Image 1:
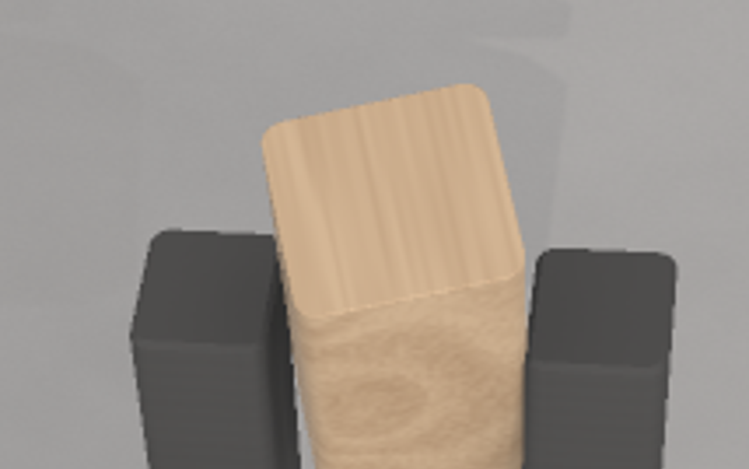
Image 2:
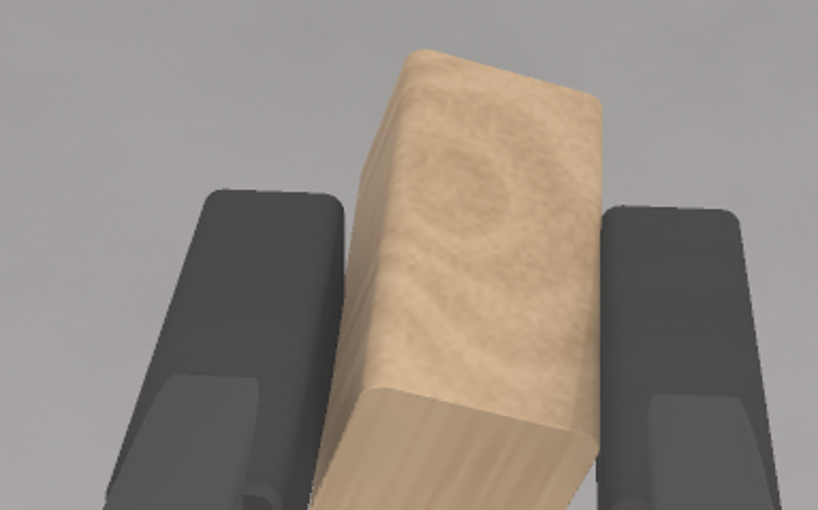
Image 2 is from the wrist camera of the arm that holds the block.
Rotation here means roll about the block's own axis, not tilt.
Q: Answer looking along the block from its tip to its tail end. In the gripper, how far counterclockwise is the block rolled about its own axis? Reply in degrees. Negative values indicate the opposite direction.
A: 17
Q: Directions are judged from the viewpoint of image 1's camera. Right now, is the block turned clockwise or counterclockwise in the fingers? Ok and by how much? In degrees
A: 17° counterclockwise
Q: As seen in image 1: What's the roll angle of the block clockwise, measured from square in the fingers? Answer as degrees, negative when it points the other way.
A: -17
